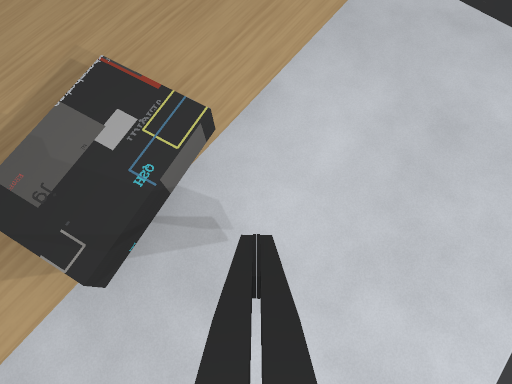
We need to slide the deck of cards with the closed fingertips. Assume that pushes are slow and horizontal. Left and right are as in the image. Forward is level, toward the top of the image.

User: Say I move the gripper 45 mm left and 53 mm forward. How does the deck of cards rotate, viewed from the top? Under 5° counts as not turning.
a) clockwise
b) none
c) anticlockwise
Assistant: c

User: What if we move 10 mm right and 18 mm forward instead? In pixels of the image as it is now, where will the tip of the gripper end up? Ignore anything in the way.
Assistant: (278, 203)

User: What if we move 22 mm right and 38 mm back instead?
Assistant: (312, 341)

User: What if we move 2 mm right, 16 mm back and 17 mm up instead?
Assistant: (261, 280)

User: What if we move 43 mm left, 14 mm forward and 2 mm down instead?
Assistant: (161, 214)

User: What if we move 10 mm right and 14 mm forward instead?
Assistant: (278, 212)

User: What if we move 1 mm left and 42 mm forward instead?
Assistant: (255, 154)
